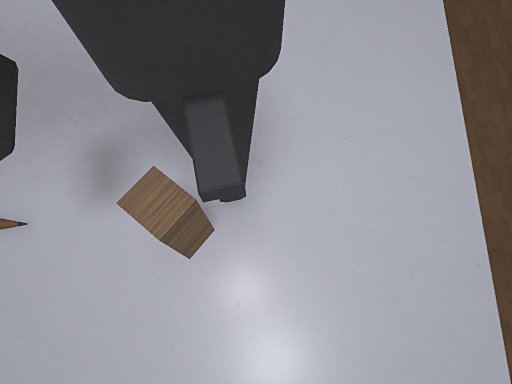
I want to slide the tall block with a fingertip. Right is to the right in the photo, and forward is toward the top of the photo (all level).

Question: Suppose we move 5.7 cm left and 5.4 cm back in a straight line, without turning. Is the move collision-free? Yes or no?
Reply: No
